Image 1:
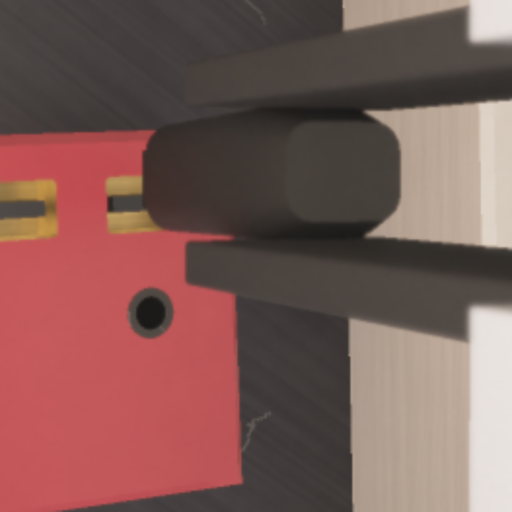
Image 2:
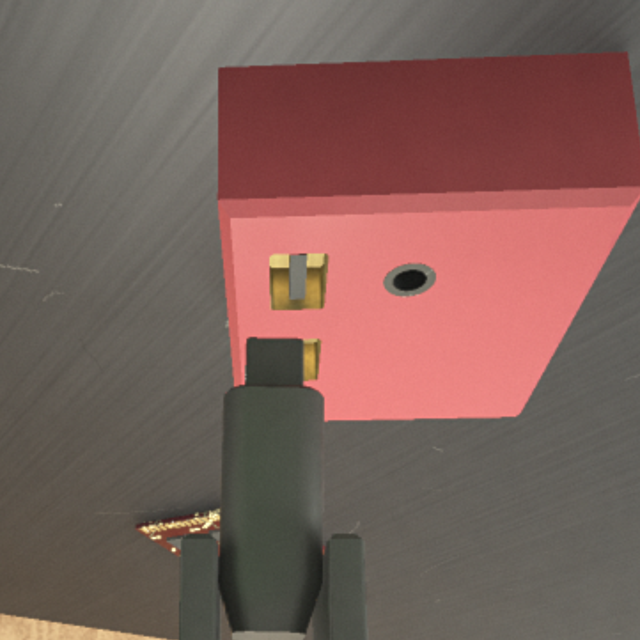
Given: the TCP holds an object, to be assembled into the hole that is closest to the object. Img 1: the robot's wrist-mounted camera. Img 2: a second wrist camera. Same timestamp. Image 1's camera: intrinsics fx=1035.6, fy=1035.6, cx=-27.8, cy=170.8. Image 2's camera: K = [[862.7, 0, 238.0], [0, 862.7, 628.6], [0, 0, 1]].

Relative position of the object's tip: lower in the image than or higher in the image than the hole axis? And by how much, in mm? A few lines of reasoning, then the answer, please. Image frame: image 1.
Tip at (184, 179), hole at (146, 203)
Gap along the axis ≈ 10.7 mm
Pushed straight in, it lands at (144, 178)
Its miss has a component of 25.0 px toward the top of the picture
Scale that way ≈ 7.55 px/mm
Offset = 25.0 / 7.55 = 3.3 mm
Answer: 3.3 mm higher
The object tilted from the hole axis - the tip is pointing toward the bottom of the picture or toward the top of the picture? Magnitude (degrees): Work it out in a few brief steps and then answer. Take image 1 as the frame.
Tip at (184, 179)
30 mm back along its center line: (307, 173)
If it were straight, that would be at (342, 181)
The difference has a component of 6.2 px toward the top of the picture
At about 10.57 px/mm, that's 6.2 / 10.57 = 0.6 mm
Its back end leans asin(0.6 / 30) = 1° that way, so its tip points toward the bottom of the picture
Answer: 1° down
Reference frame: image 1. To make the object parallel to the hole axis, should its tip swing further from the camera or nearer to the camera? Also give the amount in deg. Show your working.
Tip at (184, 179)
30 mm back along its center line: (307, 173)
If it were straight, that would be at (342, 181)
The difference has a component of 32.9 px nearer to the camera
At about 8.98 px/mm, that's 32.9 / 8.98 = 3.7 mm
Its back end leans asin(3.7 / 30) = 7° that way, so its tip points further from the camera
Answer: 7° nearer
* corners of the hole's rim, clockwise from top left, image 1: (106, 177), (184, 173), (186, 229), (108, 234)
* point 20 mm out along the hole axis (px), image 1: (228, 208)
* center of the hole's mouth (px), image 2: (298, 283)
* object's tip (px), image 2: (273, 357)
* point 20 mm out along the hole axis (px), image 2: (300, 421)
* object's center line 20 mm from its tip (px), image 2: (270, 508)
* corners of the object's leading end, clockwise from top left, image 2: (246, 336), (304, 337), (298, 375), (245, 374)
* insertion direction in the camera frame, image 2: [0.00, -0.97, 0.25]
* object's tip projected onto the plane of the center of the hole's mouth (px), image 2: (272, 284)
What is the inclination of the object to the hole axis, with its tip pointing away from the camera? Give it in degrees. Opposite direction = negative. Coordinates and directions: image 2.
-7
